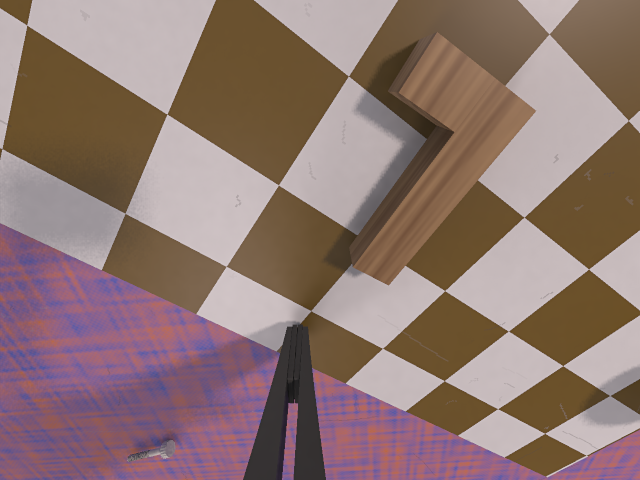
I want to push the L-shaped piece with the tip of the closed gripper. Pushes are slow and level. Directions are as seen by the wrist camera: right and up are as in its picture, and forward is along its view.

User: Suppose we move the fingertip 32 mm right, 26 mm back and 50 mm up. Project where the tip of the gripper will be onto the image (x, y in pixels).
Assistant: [372, 235]

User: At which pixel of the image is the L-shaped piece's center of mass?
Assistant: [428, 170]

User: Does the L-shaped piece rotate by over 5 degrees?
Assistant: No

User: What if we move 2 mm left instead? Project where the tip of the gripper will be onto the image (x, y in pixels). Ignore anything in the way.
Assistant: [294, 335]
